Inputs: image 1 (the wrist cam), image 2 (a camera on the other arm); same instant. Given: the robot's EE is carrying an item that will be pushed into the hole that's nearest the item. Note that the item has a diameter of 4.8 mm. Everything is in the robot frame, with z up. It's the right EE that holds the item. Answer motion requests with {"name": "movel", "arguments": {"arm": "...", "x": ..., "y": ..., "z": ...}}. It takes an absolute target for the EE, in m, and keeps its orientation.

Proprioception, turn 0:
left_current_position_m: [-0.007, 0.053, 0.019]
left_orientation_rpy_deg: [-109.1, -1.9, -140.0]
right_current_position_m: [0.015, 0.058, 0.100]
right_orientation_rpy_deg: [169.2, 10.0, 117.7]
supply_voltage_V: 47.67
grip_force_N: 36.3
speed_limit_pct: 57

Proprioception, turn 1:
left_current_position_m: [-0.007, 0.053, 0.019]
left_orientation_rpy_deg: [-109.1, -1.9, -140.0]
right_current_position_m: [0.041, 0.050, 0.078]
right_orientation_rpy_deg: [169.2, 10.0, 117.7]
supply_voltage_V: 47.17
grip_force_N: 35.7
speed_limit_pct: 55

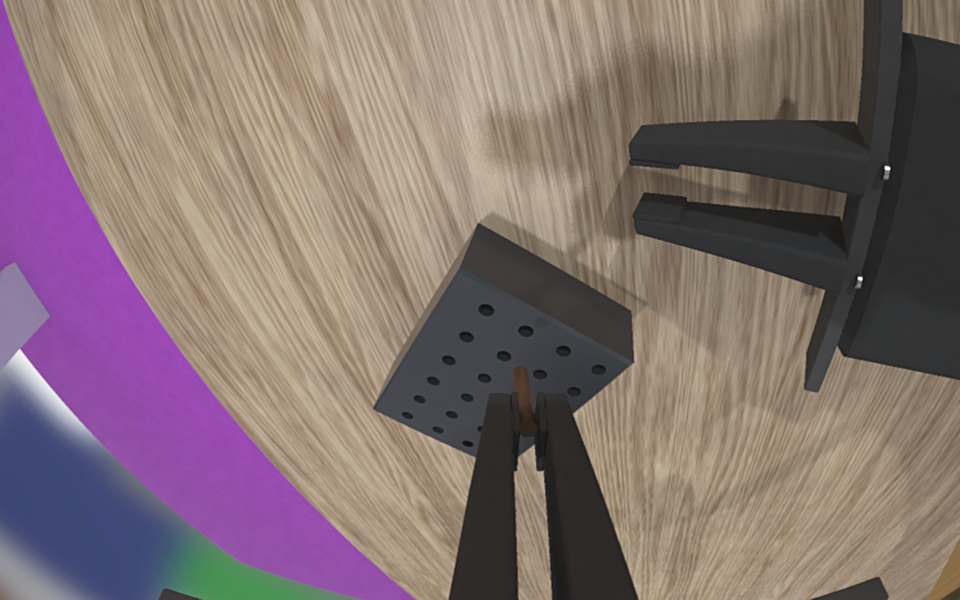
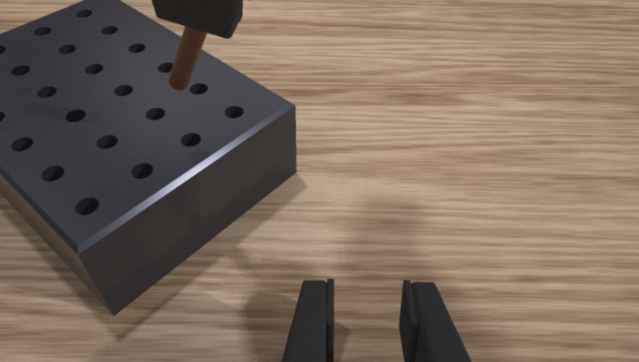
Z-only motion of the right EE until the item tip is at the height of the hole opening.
{"name": "movel", "arguments": {"arm": "right", "x": 0.041, "y": 0.050, "z": 0.058}}

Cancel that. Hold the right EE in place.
{"name": "movel", "arguments": {"arm": "right", "x": 0.041, "y": 0.050, "z": 0.078}}
